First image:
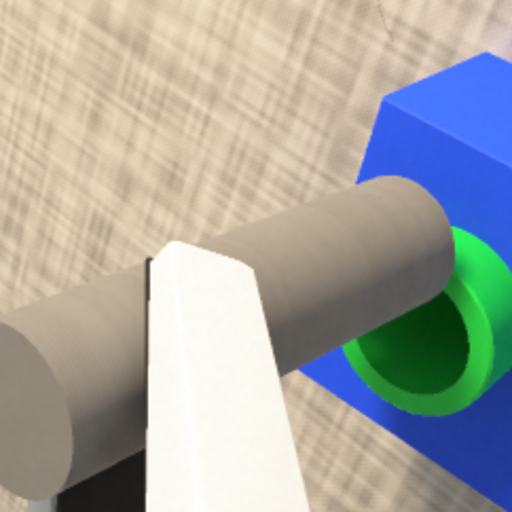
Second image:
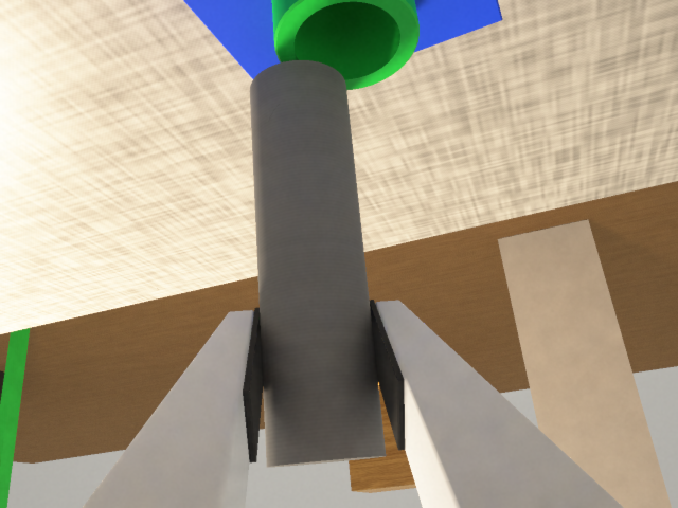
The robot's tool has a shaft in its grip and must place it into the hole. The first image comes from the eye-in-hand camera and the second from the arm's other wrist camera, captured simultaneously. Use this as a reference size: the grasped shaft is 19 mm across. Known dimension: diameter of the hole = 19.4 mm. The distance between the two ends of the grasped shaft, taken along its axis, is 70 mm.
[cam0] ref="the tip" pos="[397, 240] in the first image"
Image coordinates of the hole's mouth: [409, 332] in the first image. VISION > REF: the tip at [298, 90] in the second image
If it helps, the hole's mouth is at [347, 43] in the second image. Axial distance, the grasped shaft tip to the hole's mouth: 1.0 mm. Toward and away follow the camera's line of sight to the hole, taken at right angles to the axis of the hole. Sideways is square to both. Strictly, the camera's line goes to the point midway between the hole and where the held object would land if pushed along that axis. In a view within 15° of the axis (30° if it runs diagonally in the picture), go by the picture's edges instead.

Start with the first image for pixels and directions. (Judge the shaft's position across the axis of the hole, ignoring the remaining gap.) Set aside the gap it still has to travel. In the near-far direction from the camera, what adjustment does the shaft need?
Move it farther from the camera.

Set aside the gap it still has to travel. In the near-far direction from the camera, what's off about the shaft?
It's too near the camera.

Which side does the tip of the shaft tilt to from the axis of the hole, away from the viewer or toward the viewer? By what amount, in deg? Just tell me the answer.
1° toward

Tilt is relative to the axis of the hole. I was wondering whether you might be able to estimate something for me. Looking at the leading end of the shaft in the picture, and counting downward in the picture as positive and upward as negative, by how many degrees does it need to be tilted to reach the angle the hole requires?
-5°

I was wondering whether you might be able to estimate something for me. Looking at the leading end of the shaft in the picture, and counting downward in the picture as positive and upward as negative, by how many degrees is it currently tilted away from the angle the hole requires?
+5°
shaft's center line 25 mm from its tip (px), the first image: [287, 289]
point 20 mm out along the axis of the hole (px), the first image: [334, 388]
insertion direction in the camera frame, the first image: [0.60, -0.27, 0.75]
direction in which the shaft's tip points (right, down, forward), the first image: [0.66, -0.20, 0.73]
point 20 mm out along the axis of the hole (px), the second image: [358, 134]
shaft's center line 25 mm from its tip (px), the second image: [307, 206]
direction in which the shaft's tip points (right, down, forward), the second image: [-0.09, -0.94, 0.33]
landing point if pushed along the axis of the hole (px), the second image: [298, 86]
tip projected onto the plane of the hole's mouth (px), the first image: [400, 238]

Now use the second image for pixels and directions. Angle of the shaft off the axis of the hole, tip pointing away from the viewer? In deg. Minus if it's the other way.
-5

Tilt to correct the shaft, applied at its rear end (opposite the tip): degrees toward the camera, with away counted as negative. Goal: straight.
5°
